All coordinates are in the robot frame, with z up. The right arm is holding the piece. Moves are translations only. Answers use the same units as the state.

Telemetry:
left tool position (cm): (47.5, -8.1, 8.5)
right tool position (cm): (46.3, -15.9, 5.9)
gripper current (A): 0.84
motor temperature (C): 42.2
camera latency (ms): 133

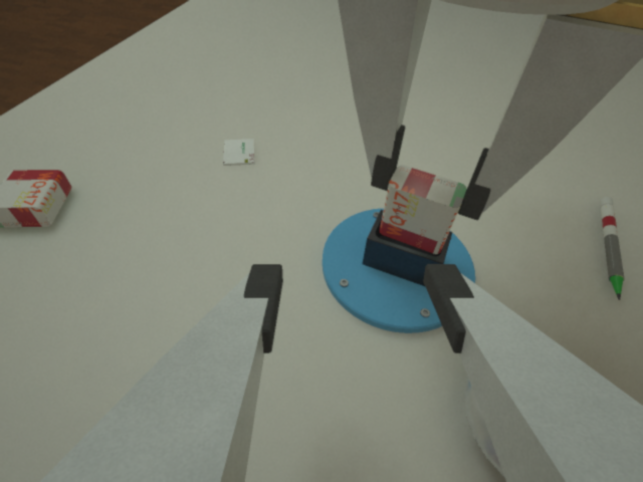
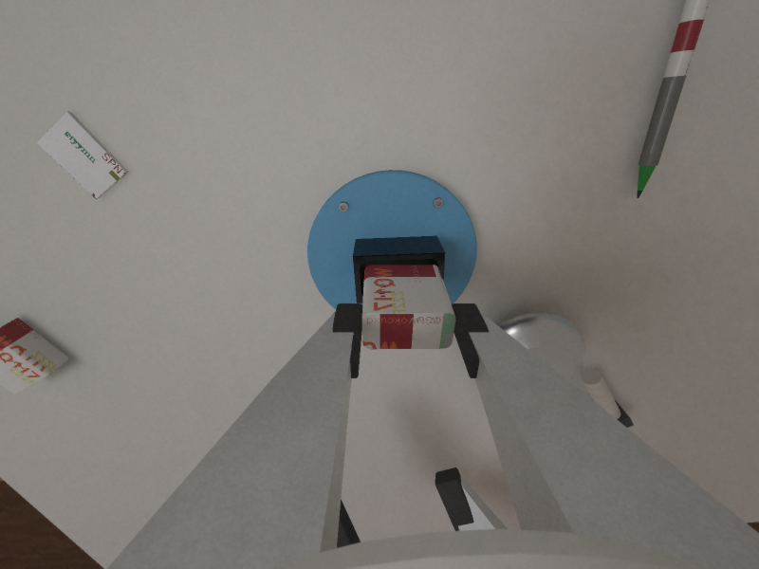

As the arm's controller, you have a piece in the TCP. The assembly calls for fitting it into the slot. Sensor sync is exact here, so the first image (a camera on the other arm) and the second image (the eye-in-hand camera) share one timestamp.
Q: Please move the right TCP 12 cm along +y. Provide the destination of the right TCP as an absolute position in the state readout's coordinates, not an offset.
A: (46.3, -3.9, 5.9)

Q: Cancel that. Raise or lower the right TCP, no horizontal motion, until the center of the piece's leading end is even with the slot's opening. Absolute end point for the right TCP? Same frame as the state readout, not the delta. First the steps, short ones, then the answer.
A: Now at (46.3, -15.9, 5.9)
Move by (0.0, 0.0, -0.2)
x: 46.3 + 0.0 = 46.3
y: -15.9 + 0.0 = -15.9
z: 5.9 - 0.2 = 5.7
Answer: (46.3, -15.9, 5.7)
